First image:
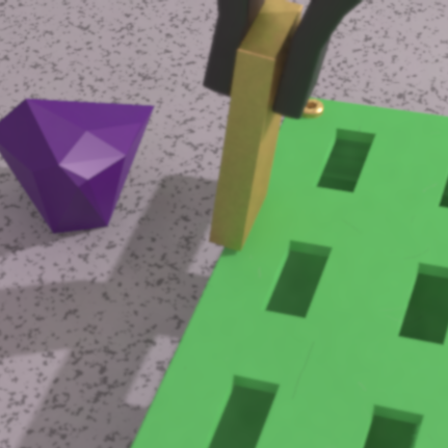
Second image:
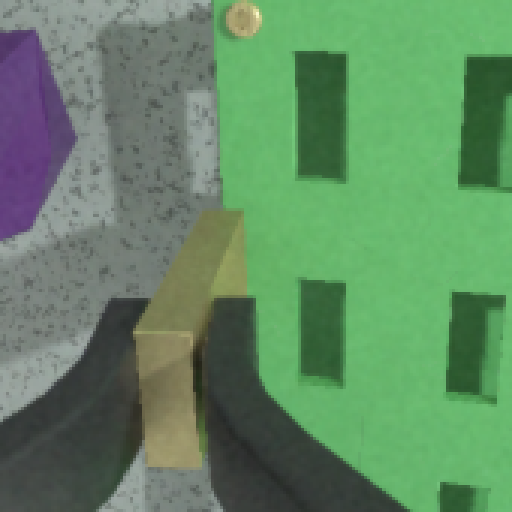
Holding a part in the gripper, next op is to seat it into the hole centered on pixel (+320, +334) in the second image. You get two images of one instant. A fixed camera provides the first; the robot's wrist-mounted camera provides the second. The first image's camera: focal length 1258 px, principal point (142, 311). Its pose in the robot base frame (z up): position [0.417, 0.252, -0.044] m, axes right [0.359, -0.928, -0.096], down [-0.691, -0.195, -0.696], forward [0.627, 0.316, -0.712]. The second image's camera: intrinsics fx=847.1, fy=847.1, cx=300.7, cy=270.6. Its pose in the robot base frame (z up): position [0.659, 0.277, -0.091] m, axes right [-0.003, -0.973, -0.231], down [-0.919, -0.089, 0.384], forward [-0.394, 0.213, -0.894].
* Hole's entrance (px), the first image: (297, 277)
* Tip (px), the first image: (237, 218)
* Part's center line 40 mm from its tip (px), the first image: (264, 62)
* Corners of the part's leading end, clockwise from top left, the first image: (235, 186), (266, 195), (240, 252), (208, 242)
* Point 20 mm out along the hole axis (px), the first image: (296, 201)
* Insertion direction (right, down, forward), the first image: [0.10, 0.70, 0.71]
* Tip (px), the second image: (226, 260)
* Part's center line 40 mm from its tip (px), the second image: (180, 371)
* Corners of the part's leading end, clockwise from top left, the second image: (203, 208), (244, 209), (248, 310), (209, 309)
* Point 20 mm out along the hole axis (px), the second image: (293, 392)
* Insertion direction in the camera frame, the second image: [0.23, -0.38, 0.89]
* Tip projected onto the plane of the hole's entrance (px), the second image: (227, 258)
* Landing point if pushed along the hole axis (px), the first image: (238, 221)
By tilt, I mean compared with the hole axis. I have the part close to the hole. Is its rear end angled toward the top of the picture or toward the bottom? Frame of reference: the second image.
Top
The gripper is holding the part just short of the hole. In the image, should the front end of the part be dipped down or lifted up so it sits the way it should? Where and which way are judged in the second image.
up
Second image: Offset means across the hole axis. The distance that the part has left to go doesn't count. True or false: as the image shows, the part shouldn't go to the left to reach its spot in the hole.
True
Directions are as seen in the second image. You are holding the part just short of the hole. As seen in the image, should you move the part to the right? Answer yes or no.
Yes
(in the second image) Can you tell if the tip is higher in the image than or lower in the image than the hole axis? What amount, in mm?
Higher, 12.8 mm
